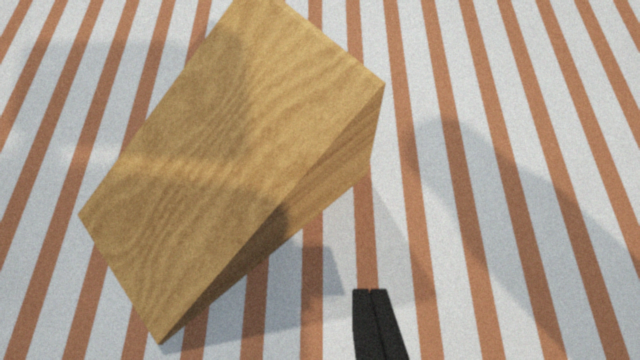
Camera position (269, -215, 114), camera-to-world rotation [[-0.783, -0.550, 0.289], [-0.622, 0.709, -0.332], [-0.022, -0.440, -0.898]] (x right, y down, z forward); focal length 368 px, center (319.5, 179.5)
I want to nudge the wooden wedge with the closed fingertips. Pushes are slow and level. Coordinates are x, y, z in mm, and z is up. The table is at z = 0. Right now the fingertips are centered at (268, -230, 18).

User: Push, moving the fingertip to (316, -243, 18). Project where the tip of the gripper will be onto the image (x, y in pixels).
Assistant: (261, 166)

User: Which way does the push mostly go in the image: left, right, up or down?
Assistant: up

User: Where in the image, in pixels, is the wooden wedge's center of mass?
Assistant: (246, 151)

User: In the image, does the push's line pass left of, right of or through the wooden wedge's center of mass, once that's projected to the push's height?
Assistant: Through it

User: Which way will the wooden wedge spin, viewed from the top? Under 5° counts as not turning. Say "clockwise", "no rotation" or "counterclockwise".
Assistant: no rotation

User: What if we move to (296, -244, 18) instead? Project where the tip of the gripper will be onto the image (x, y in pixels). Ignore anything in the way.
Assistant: (317, 201)
